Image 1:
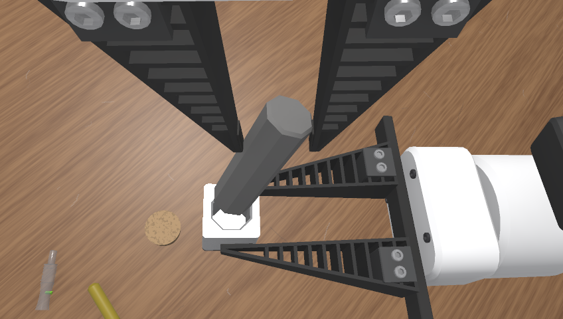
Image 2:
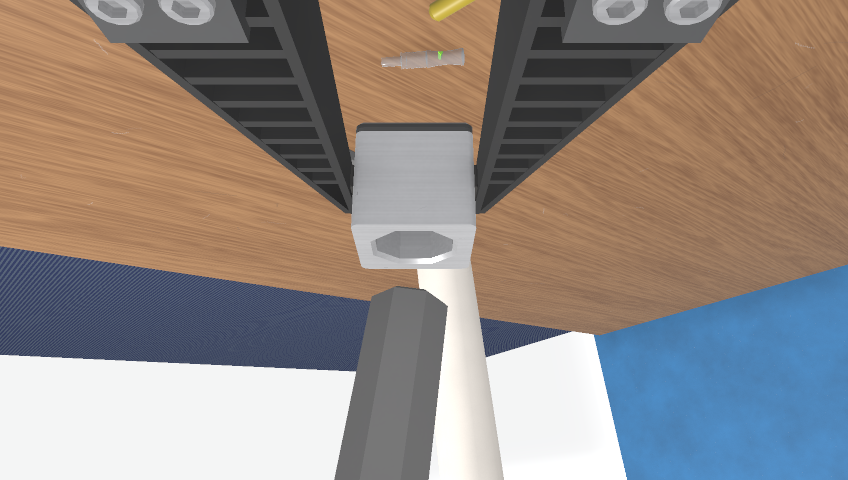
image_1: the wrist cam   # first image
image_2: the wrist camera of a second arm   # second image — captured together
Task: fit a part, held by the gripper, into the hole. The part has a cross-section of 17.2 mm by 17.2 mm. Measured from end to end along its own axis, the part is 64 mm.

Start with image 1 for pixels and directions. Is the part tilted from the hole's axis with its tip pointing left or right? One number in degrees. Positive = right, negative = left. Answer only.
-12.9
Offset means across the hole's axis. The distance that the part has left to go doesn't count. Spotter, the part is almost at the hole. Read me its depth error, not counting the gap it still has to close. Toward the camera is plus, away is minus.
-1 mm
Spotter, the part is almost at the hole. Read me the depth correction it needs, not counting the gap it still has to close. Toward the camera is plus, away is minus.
+1 mm
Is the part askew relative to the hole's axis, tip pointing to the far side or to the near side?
near side
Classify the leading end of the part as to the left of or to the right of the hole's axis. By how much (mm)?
left, 1 mm
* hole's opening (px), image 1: (231, 210)
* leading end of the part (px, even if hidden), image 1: (231, 198)
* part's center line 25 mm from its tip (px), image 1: (250, 171)
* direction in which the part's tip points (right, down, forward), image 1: [-0.41, 0.52, 0.75]
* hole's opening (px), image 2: (414, 248)
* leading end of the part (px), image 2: (409, 305)
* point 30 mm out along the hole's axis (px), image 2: (413, 376)
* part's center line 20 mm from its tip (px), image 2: (397, 386)
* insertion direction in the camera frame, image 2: [0.00, -0.92, 0.39]
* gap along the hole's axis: 14 mm
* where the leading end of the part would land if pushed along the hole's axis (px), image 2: (410, 250)
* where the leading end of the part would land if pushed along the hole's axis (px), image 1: (229, 208)
